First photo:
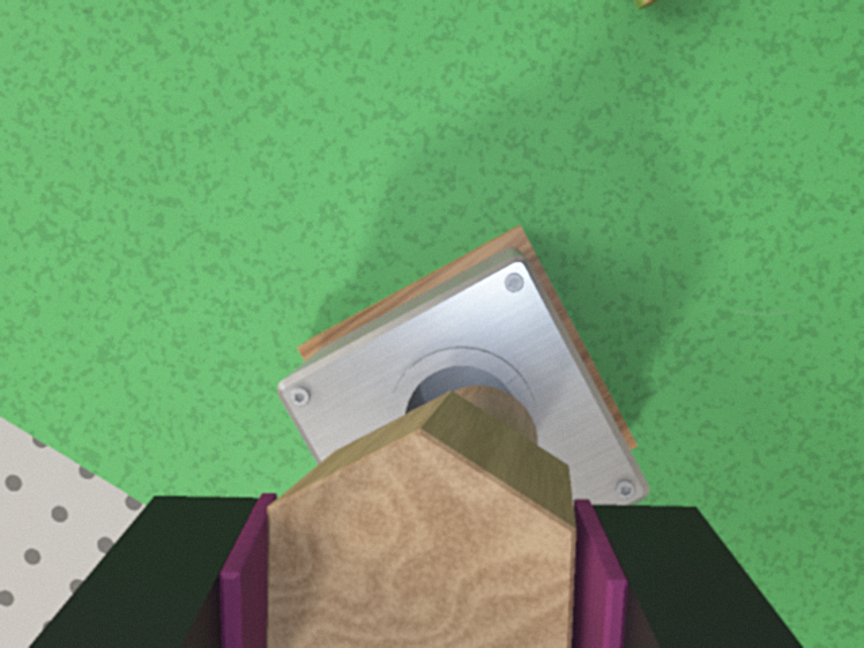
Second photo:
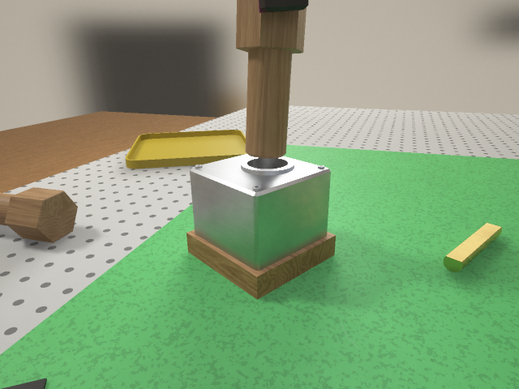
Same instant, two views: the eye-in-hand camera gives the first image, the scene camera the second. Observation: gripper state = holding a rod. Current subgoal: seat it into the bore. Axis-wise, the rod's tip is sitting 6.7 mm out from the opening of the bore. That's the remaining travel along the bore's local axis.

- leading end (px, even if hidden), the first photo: (480, 440)
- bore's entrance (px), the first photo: (461, 422)
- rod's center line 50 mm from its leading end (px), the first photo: (457, 500)
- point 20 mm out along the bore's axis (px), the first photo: (459, 446)
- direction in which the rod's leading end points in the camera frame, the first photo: [0.14, -0.06, 0.99]
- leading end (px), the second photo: (265, 155)
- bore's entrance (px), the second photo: (267, 163)
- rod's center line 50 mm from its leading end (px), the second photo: (269, 74)
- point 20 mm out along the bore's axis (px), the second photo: (267, 133)
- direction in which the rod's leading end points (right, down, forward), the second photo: [-0.04, 0.96, 0.28]
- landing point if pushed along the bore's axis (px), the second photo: (265, 165)
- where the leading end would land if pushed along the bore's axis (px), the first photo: (480, 433)

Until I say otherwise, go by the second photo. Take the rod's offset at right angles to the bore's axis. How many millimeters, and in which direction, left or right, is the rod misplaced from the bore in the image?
1.3 mm, left

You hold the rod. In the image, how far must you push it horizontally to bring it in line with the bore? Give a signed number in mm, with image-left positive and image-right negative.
-1.3 mm

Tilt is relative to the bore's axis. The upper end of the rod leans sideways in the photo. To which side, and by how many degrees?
Right, 2.9°

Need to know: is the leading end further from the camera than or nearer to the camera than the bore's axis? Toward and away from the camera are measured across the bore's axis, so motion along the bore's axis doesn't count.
nearer

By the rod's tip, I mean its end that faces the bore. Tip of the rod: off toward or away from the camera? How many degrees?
Toward, 5.3°

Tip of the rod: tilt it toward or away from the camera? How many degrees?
Away, 5.3°

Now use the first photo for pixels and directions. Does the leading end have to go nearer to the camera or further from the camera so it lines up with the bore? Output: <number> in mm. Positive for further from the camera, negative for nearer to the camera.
-2.3

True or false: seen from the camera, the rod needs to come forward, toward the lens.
True
